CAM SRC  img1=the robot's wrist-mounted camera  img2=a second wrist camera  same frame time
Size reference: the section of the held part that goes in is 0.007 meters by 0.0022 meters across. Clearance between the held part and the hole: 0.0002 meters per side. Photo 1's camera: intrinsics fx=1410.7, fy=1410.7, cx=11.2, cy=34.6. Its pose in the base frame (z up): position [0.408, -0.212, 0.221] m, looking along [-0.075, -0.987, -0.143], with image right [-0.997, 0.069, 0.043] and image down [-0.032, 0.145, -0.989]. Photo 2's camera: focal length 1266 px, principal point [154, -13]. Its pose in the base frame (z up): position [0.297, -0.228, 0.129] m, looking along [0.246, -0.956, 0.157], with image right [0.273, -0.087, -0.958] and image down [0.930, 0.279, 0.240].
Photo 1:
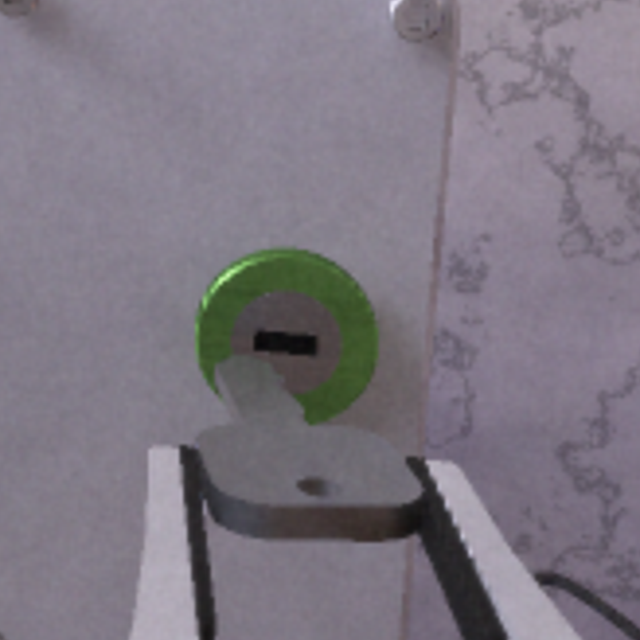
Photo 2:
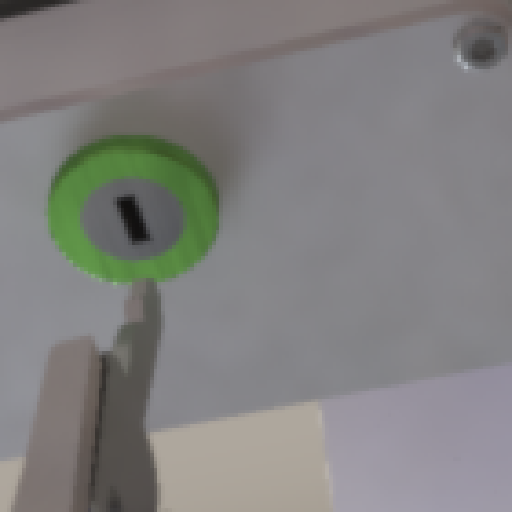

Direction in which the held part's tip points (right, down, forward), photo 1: [-0.02, -0.10, 1.00]
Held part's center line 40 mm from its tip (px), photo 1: [325, 517]
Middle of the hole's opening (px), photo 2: [133, 219]
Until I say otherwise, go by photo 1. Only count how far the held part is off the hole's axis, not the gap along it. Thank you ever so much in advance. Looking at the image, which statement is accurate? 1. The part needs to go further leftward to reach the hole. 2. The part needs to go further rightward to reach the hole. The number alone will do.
2
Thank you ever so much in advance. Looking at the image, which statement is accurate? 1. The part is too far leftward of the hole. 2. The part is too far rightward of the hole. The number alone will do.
1
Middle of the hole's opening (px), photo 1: [286, 343]
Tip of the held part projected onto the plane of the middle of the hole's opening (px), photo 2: [150, 250]
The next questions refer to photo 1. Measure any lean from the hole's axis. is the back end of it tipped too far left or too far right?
right
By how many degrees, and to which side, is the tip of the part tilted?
10° to the left
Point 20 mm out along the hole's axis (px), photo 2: [125, 335]
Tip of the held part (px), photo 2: [148, 287]
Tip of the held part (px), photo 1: [241, 365]
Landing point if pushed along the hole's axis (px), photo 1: [240, 344]
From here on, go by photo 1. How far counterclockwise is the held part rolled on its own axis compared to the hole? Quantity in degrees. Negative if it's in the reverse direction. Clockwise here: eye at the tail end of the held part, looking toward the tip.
1
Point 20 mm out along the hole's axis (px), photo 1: [294, 409]
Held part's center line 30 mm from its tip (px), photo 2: [111, 457]
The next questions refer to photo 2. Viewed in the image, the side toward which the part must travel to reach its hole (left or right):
Left
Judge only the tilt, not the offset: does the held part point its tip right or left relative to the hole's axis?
Right
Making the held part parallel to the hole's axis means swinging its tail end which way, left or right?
Right
